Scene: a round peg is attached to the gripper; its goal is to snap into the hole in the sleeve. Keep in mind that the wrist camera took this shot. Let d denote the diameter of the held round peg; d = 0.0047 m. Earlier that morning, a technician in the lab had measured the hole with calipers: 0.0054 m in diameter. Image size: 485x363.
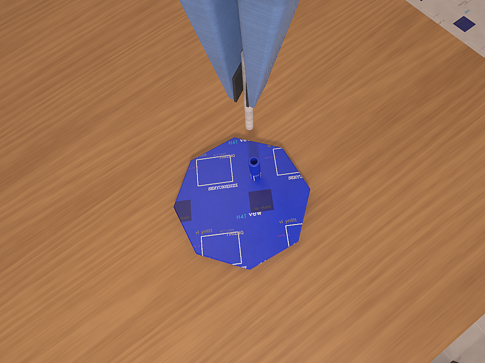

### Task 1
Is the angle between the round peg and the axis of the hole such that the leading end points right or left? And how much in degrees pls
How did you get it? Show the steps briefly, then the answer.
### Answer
Leading end at x=249, y=126
20 mm back along its center line: x=248, y=108
If it were straight, that would be at x=246, y=107
The difference has a component of 1.8 px right
At about 1.87 px/mm, that's 1.8 / 1.87 = 1.0 mm
Its tail end leans asin(1.0 / 20) = 3° that way, so its leading end points left
So: 3° left

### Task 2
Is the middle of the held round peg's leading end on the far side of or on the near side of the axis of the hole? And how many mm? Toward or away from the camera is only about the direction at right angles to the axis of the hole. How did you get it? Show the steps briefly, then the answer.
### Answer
Leading end at x=249, y=126, hole at x=253, y=161
Gap along the axis ≈ 44.8 mm
Pushed straight in, it lands at x=253, y=157
Its miss has a component of 3.9 px to the far side
Scale that way ≈ 1.25 px/mm
Offset = 3.9 / 1.25 = 3.1 mm
So: 3.1 mm to the far side

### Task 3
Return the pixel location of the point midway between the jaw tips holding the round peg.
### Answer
x=247, y=93

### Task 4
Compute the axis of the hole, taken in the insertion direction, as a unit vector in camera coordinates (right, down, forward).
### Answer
[0.09, 0.34, 0.94]

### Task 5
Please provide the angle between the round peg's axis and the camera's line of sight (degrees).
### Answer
28

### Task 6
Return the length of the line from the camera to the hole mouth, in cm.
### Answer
22.4 cm

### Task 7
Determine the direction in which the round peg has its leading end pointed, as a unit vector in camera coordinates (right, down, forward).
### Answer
[0.04, 0.31, 0.95]

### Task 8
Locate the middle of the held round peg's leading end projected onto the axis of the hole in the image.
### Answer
x=249, y=131
